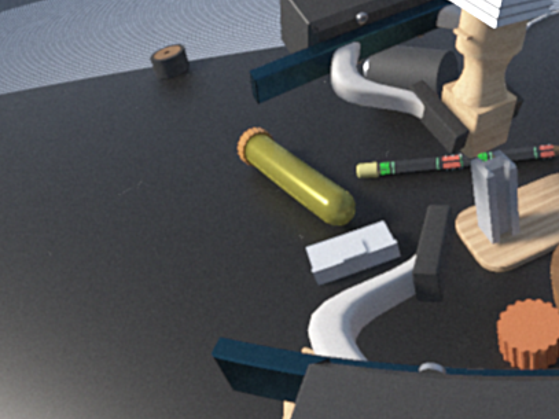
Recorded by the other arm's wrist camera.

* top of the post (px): [493, 160]
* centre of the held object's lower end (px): [471, 135]
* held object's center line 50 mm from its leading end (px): [494, 22]
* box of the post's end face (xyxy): [477, 150, 508, 170]
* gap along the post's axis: 15.7 mm
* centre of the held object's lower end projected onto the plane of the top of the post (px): [475, 167]
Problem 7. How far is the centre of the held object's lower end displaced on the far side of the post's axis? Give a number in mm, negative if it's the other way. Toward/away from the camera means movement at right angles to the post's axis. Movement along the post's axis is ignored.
-3.5
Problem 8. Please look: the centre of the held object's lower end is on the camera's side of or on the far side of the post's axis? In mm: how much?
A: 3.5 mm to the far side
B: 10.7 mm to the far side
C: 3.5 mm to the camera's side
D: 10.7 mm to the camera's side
C
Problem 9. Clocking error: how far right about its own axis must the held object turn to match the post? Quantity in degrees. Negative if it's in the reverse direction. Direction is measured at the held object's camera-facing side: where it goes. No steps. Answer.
-16
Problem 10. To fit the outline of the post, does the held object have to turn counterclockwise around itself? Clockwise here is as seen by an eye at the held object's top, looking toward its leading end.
no
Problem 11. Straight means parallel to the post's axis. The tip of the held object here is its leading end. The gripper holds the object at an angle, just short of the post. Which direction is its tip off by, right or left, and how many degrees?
Left, 13 degrees
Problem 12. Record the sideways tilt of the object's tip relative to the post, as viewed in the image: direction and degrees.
Left, 13°
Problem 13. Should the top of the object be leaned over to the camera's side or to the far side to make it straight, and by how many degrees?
To the far side, 4 degrees.
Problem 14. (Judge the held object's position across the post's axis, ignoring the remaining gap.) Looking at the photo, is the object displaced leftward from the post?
Yes
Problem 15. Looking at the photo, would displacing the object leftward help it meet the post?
No
